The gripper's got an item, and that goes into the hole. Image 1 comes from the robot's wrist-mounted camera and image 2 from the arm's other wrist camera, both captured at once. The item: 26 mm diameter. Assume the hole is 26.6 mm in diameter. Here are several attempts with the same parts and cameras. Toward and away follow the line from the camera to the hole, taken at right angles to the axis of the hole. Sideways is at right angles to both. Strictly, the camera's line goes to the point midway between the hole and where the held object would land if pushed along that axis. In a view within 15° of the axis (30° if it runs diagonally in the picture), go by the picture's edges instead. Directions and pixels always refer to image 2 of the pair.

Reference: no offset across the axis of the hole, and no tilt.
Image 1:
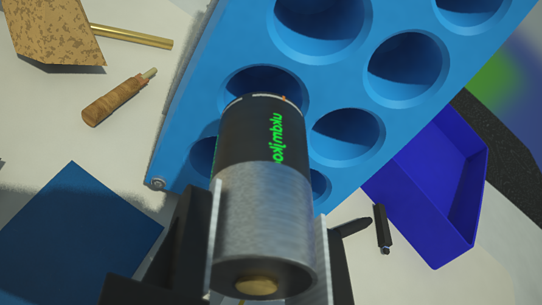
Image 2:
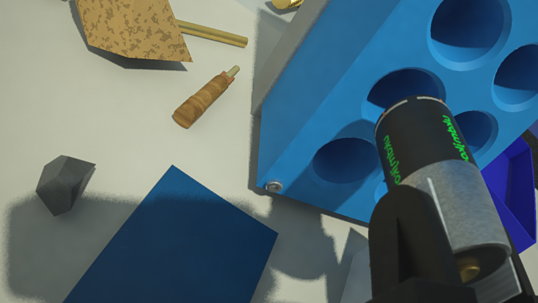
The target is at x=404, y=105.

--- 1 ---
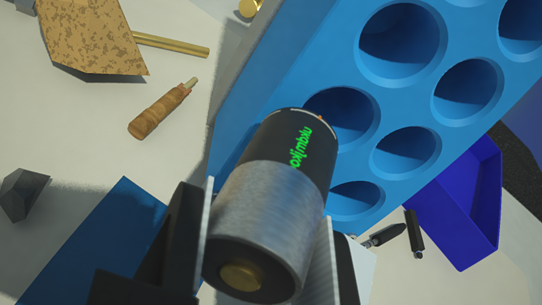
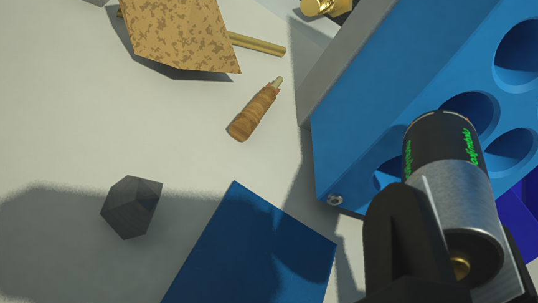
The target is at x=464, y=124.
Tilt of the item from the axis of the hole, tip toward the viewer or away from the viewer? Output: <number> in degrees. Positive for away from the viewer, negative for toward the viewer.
+17
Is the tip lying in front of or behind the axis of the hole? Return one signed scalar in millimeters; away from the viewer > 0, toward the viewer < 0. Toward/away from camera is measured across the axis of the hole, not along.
-9

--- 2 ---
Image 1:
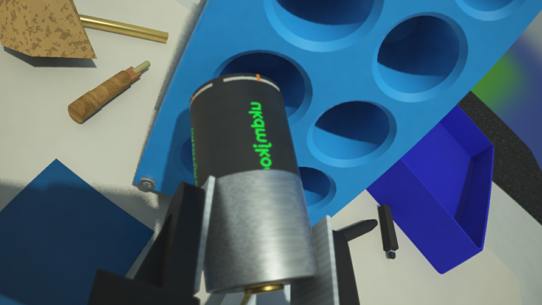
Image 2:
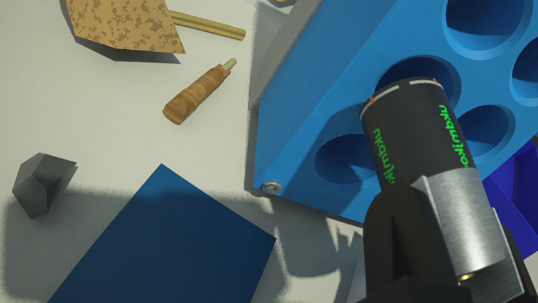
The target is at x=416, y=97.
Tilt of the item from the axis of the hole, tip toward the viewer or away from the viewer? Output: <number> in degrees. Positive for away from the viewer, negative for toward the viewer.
-21
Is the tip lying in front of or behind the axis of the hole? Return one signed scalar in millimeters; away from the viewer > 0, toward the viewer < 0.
-5
